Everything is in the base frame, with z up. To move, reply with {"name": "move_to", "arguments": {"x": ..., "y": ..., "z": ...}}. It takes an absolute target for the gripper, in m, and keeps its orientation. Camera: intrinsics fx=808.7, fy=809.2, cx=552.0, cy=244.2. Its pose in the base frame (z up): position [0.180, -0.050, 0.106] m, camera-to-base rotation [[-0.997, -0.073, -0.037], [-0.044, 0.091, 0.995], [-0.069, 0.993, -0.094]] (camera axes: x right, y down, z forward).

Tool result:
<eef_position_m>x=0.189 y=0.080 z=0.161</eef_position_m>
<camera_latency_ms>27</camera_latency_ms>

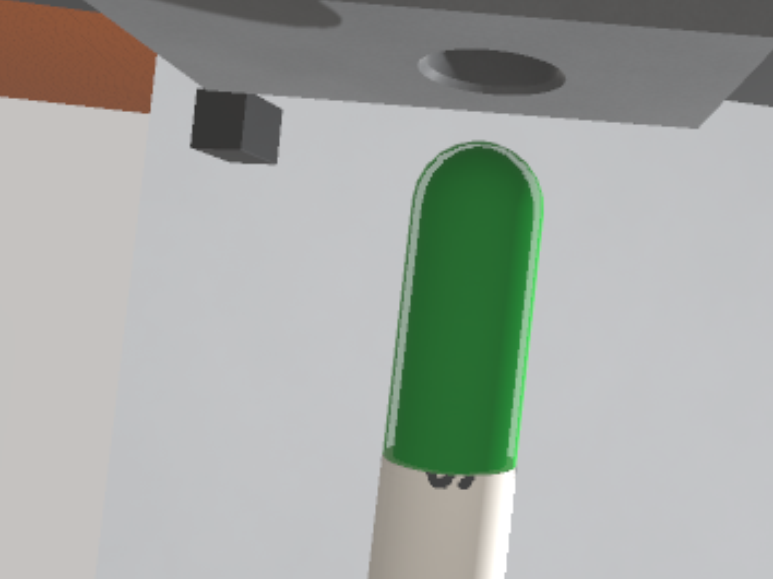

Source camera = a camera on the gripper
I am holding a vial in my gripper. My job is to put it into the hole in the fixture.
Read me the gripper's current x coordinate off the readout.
0.189
